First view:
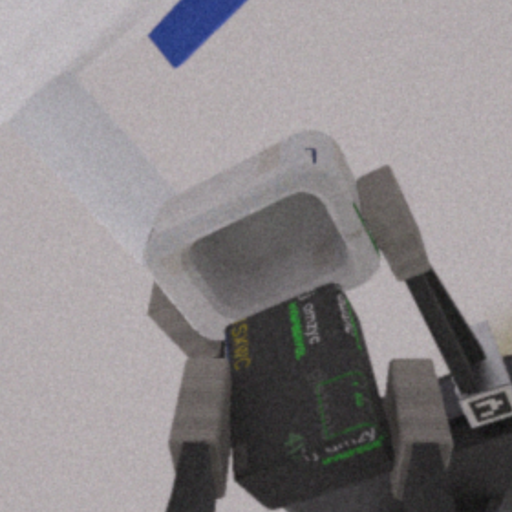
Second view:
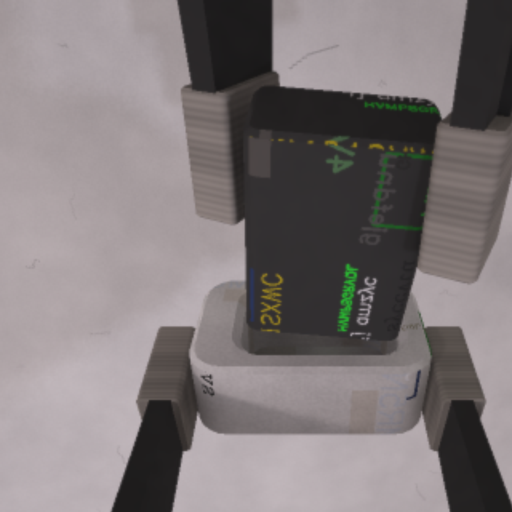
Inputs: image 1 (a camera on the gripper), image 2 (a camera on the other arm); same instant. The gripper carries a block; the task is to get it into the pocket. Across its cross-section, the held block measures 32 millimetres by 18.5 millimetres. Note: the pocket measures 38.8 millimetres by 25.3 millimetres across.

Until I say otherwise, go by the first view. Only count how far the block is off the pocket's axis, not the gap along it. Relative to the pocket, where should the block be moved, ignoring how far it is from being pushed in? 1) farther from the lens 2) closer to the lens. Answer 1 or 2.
2
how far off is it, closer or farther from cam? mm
farther, 11.1 mm
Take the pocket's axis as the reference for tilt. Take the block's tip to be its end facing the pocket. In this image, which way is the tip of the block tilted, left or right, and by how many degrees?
Left, 8 degrees
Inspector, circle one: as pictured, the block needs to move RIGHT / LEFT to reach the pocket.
Left
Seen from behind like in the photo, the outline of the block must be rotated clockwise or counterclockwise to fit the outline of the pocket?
counterclockwise
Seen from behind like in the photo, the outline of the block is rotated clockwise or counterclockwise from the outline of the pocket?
clockwise
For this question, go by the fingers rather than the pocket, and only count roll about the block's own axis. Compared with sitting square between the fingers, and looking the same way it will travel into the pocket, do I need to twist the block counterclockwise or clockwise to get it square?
clockwise
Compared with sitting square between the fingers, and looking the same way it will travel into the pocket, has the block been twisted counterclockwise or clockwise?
counterclockwise
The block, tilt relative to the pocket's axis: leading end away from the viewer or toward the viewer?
Toward
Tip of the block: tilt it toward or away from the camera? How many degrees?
Away, 6°
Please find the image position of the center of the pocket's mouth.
(268, 259)
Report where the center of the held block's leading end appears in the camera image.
(292, 324)
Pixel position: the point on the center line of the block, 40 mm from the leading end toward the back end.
(314, 457)
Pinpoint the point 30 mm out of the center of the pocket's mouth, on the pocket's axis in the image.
(262, 333)
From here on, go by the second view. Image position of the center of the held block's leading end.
(323, 307)
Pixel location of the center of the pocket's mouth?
(319, 317)
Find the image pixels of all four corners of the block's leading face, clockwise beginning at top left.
(259, 277), (389, 288), (393, 341), (250, 329)
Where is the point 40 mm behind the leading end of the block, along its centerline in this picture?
(344, 137)
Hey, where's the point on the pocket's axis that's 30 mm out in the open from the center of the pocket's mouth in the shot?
(321, 208)
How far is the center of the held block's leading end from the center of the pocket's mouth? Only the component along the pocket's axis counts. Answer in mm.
12.4 mm
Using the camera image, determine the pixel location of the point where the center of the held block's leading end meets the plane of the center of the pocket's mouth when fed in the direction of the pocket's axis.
(322, 351)
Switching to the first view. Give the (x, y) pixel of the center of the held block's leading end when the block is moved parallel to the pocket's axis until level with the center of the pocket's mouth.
(292, 295)
